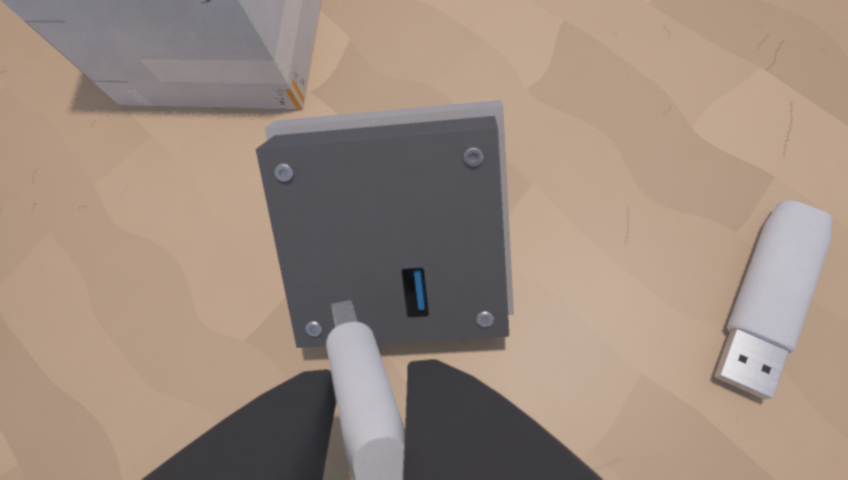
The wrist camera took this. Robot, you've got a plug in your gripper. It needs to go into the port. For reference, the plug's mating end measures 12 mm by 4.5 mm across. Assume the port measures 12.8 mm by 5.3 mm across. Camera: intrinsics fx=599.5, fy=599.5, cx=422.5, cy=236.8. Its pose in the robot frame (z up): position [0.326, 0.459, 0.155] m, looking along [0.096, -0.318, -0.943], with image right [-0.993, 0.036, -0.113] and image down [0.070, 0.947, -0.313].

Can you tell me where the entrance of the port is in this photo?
[415, 293]
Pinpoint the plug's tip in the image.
[345, 325]
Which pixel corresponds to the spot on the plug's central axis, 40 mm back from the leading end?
[374, 440]
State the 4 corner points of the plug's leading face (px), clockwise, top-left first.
[330, 303], [351, 299], [358, 346], [339, 350]
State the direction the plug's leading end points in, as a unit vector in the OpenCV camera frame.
[-0.24, -0.33, 0.91]
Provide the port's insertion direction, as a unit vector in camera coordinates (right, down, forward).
[0.06, -0.37, 0.93]
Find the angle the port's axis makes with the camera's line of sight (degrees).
27°
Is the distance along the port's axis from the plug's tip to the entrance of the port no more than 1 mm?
no
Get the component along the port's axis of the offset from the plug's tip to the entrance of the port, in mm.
8.1 mm
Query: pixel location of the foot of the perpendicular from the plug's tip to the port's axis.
[412, 309]
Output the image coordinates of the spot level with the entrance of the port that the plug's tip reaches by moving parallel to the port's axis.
[351, 307]
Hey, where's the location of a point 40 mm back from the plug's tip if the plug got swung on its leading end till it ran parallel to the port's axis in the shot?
[299, 450]
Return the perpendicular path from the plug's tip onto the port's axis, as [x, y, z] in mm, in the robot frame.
[-15.5, -2.2, 1.8]
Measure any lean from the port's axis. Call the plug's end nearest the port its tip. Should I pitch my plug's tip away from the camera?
No.
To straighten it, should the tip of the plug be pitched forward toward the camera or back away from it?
The tip should be pitched forward toward the camera.
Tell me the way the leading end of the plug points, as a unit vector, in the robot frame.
[0.30, -0.61, -0.73]
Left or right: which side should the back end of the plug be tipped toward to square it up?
Left
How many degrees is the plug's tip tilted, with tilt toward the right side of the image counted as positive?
-16°
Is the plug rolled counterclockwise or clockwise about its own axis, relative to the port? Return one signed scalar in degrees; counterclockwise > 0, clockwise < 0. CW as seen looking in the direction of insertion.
0
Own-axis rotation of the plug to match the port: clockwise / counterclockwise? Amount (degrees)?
0°
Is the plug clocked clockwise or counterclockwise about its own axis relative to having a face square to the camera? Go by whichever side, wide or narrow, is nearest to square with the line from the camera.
clockwise
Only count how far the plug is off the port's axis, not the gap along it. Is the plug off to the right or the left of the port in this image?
The left
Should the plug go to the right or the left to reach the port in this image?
The right
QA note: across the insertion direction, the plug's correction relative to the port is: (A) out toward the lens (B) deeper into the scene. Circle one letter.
A
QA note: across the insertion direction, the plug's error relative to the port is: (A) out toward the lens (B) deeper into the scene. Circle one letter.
B
